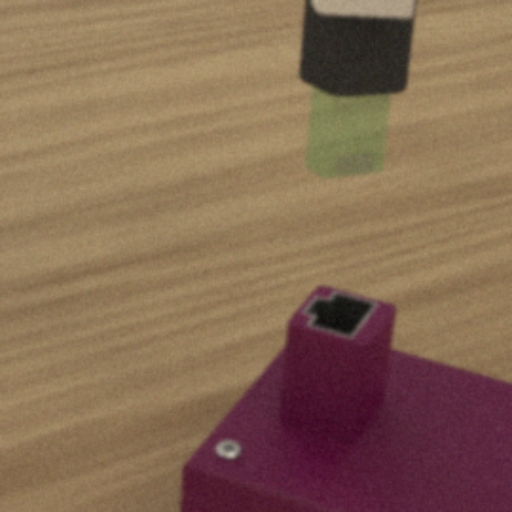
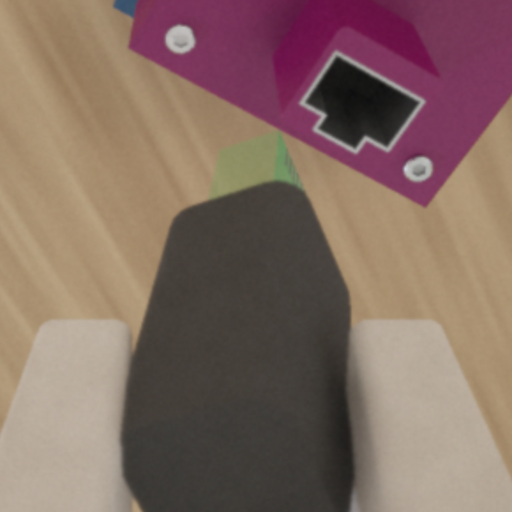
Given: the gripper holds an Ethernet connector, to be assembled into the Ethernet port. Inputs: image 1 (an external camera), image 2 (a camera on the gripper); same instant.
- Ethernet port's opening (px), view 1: (343, 314)
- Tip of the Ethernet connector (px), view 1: (343, 170)
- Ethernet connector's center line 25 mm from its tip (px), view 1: (358, 27)
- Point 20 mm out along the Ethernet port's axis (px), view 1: (355, 208)
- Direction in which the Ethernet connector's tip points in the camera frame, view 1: [-0.10, 0.94, 0.32]
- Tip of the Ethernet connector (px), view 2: (270, 185)
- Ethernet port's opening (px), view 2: (362, 102)
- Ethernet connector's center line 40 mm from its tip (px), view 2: (236, 457)
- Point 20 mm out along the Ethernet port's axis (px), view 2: (388, 180)
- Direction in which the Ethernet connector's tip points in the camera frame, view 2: [0.11, -0.37, 0.92]
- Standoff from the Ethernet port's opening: 21.1 mm
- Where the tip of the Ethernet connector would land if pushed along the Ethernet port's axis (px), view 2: (260, 102)
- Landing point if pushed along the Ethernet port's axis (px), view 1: (331, 278)

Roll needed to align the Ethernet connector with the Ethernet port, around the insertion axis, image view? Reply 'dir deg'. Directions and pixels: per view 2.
ccw 37

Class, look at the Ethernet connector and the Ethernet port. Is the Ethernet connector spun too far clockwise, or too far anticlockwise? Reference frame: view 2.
clockwise

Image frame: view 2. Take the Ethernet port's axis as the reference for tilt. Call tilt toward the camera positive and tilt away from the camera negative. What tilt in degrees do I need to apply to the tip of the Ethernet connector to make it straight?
+2°

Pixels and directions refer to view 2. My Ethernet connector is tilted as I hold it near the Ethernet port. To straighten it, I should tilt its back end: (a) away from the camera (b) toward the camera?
a

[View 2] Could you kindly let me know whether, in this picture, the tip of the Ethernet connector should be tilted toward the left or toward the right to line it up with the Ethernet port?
The tip should be tilted toward the left.

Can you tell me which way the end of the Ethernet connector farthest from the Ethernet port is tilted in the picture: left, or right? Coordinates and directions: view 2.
Left

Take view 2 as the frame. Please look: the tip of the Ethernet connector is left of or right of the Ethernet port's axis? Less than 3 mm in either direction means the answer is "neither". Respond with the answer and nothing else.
Left

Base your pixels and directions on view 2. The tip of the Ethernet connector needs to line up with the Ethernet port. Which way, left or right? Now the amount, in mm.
Right, 12.1 mm
